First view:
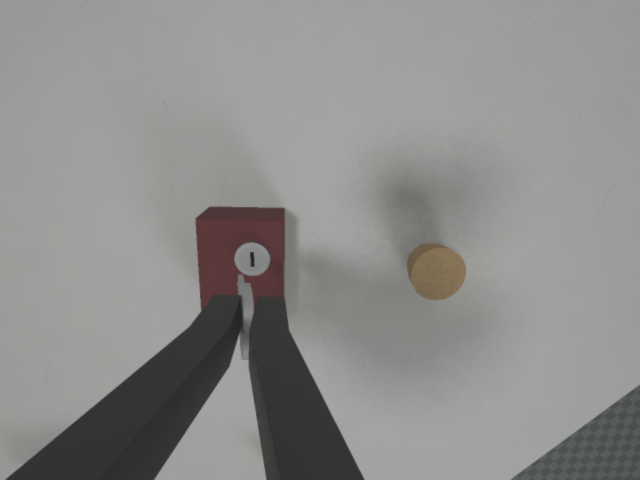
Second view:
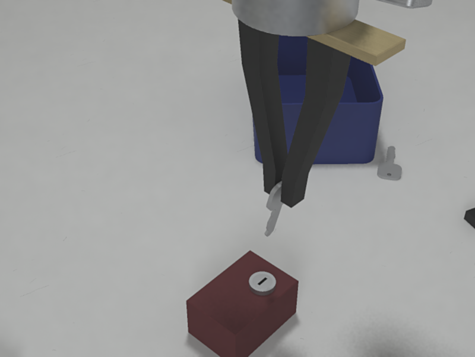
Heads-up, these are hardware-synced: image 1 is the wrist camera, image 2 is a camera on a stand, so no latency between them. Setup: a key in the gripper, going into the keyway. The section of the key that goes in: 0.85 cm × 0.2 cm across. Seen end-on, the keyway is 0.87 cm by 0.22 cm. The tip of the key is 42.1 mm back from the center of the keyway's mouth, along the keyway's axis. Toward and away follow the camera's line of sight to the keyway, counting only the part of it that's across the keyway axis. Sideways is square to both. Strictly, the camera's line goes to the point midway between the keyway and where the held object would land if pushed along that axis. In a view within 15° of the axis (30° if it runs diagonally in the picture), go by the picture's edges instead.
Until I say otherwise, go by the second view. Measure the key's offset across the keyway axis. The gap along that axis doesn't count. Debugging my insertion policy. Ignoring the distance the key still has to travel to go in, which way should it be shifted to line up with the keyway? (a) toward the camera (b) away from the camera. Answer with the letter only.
a
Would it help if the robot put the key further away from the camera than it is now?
No
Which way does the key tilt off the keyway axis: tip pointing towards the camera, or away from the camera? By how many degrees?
4° away
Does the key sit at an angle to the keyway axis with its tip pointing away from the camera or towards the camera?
away
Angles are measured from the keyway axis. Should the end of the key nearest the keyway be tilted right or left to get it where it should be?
right
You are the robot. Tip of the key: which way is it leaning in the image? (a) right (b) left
b
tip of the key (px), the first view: [240, 281]
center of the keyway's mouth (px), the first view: [252, 259]
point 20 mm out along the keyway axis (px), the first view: [247, 272]
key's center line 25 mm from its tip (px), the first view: [243, 302]
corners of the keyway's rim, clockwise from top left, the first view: [250, 251], [254, 251], [254, 266], [250, 266]
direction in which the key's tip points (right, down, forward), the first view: [-0.25, -0.21, 0.94]
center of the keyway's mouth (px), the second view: [262, 281]
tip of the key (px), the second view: [267, 235]
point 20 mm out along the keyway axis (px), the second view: [263, 261]
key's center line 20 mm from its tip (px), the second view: [274, 215]
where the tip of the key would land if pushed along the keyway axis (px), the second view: [265, 278]
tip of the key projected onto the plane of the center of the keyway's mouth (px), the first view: [251, 252]
